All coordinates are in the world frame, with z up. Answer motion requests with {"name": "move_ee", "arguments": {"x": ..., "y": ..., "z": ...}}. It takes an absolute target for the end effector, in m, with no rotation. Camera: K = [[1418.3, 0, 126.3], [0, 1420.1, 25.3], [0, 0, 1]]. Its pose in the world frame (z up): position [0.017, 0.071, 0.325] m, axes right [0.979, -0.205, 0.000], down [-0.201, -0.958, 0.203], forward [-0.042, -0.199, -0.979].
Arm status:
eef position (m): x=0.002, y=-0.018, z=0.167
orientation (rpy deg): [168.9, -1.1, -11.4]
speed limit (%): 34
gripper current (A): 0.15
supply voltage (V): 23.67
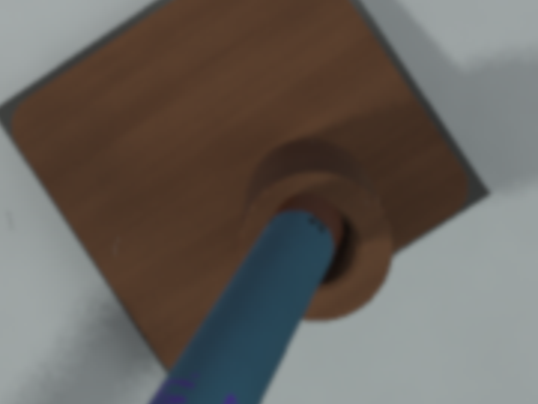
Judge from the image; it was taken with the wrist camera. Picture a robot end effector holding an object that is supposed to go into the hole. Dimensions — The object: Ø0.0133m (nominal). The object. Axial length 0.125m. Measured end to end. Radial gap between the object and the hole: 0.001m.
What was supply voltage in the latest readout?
23.67 V
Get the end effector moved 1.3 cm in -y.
{"name": "move_ee", "arguments": {"x": 0.002, "y": -0.031, "z": 0.167}}
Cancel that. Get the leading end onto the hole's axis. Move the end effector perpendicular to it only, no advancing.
{"name": "move_ee", "arguments": {"x": 0.003, "y": -0.023, "z": 0.168}}
